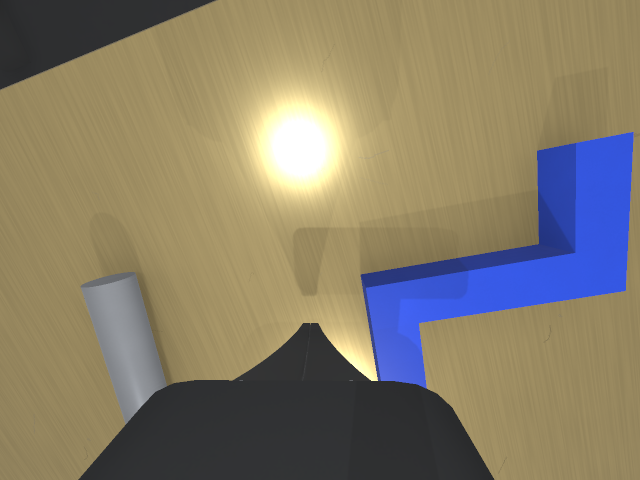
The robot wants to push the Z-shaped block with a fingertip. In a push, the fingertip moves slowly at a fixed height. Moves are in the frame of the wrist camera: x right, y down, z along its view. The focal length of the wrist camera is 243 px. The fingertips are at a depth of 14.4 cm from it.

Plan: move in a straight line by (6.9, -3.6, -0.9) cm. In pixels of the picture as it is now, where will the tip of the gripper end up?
(435, 269)

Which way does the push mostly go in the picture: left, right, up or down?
right

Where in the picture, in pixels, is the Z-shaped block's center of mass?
(481, 282)

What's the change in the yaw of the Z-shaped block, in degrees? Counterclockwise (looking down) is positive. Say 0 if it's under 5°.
-11
